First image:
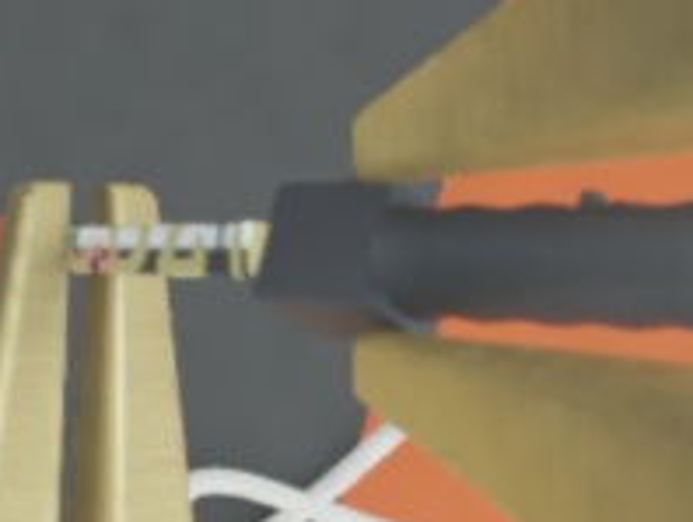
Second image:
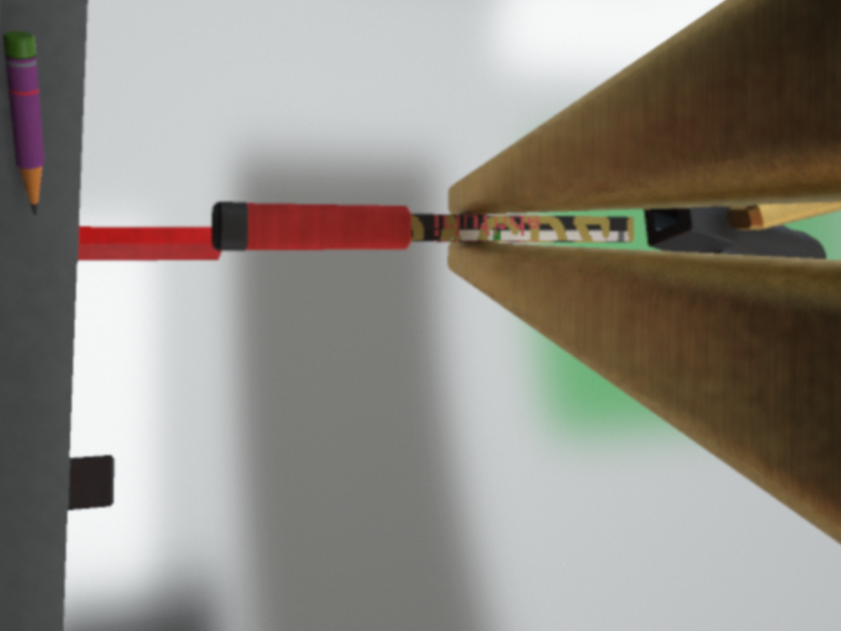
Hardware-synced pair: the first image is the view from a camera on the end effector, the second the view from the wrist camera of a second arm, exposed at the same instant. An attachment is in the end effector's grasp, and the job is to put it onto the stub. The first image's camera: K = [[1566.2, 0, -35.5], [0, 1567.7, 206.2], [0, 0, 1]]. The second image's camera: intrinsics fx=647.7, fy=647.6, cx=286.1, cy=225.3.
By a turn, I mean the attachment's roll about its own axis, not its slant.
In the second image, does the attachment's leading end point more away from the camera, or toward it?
toward

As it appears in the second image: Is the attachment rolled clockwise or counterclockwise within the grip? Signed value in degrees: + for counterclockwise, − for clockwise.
22

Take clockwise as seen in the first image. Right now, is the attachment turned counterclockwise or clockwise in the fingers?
clockwise

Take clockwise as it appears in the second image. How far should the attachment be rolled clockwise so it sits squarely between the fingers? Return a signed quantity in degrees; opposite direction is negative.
22
